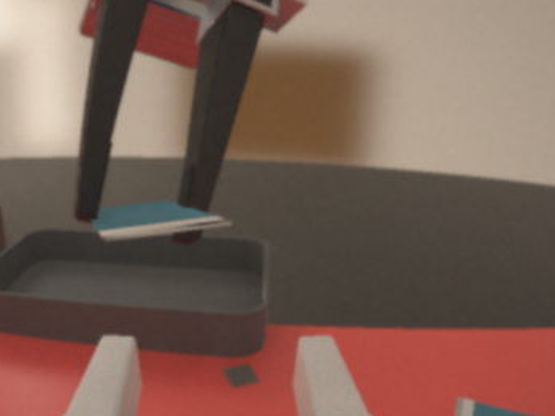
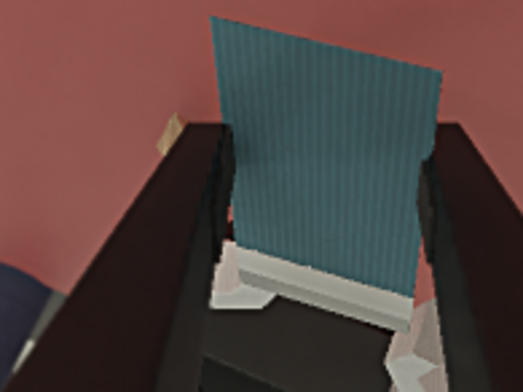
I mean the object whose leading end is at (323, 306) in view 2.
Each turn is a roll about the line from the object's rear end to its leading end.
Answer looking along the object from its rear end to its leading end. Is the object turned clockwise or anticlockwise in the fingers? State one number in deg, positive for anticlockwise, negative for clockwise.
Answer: -20

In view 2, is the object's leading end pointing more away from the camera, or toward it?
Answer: Away

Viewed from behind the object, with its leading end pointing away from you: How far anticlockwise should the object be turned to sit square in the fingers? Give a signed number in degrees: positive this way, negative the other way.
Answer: +20

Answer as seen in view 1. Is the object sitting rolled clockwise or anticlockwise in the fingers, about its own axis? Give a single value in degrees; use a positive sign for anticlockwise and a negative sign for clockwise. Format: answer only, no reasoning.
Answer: +20
